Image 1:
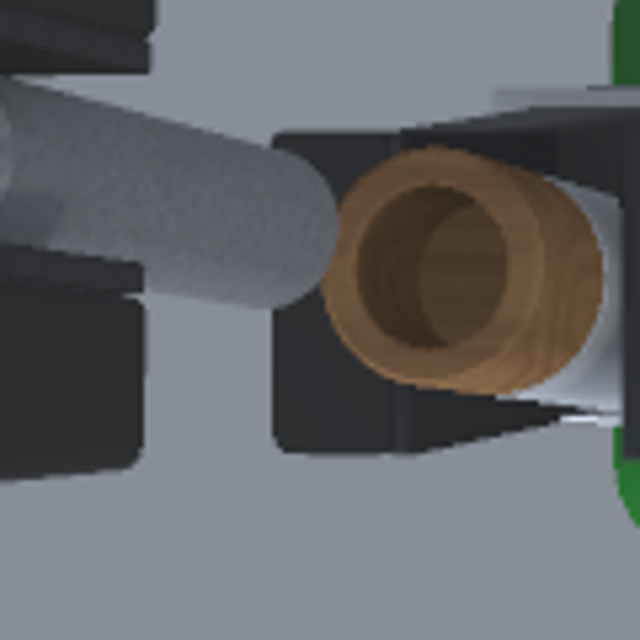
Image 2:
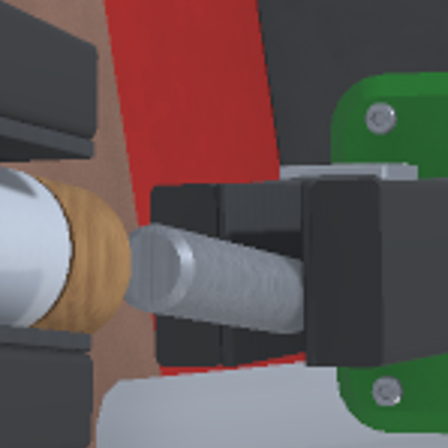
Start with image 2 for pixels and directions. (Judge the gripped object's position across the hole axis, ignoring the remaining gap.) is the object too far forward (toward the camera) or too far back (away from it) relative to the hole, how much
too far back, 0.7 mm
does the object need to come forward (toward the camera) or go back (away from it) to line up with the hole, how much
forward, 0.7 mm
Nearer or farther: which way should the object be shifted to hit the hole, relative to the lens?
Nearer
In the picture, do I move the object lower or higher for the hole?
Move it lower in the picture.
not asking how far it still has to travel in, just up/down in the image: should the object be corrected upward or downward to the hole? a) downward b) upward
a
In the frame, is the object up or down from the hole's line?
It's up from the line in the frame.
